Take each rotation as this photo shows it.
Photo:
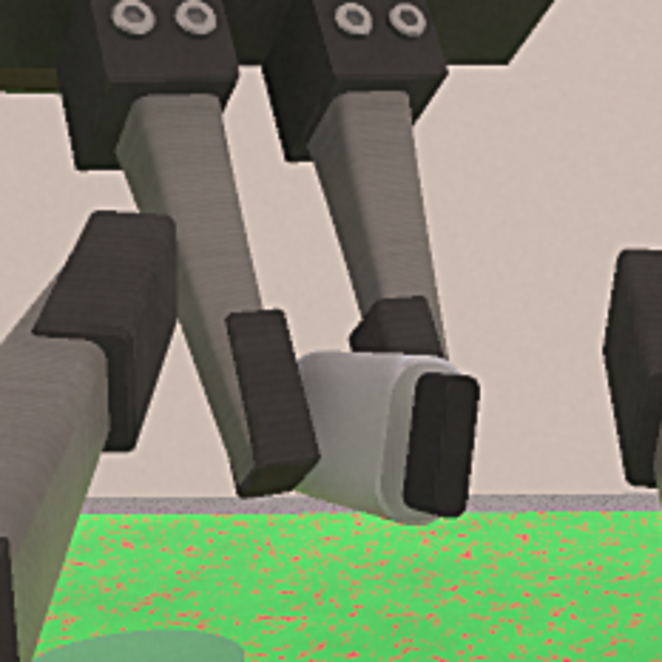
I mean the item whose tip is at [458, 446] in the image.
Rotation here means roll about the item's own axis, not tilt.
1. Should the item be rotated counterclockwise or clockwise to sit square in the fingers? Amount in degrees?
Counterclockwise, 13 degrees
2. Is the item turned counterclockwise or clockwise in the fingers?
Clockwise
